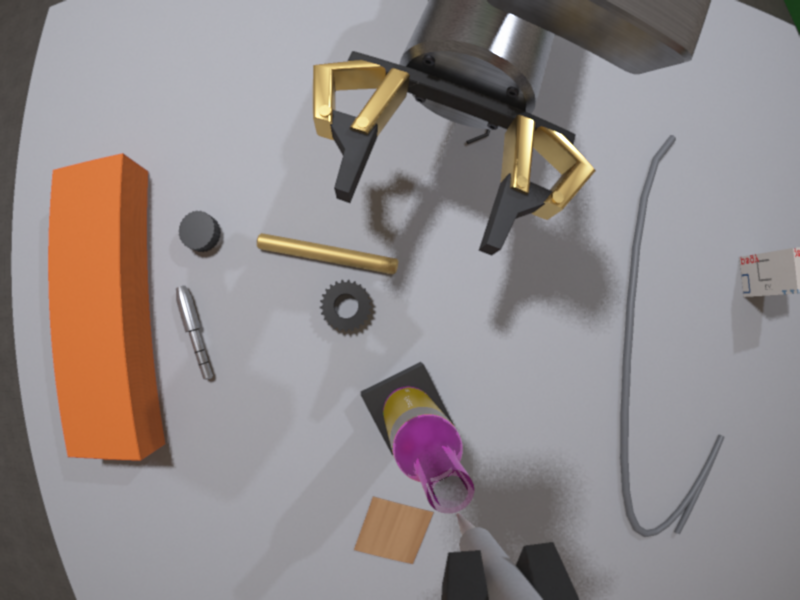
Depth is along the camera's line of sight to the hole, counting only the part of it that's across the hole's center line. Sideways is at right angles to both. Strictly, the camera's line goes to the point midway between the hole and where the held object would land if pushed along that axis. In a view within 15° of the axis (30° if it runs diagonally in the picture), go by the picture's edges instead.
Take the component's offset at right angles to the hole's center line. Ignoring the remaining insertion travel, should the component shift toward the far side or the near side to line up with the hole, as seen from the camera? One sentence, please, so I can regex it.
It should shift toward the near side.

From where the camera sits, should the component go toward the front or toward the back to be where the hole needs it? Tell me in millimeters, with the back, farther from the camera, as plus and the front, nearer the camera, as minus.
-3.7 mm

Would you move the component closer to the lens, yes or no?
Yes

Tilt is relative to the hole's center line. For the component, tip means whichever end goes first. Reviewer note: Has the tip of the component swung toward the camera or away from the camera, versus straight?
The tip has swung 11° away from the camera.

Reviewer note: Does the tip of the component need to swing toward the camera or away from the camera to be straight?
The tip needs to swing 11° toward the camera.

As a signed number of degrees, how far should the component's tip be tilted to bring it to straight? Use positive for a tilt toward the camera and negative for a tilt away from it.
+11°
